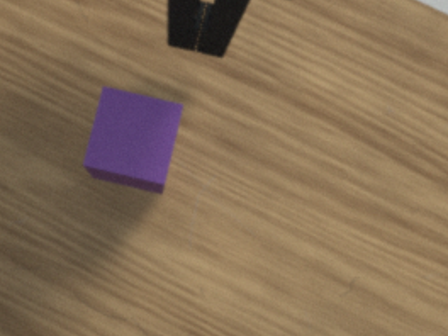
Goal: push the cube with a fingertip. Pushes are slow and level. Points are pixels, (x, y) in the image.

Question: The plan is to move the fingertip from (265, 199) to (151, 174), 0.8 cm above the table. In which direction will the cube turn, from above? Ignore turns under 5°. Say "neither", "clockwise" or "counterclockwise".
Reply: clockwise

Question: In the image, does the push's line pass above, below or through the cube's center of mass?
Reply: Below it

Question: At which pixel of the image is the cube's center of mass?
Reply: (134, 144)
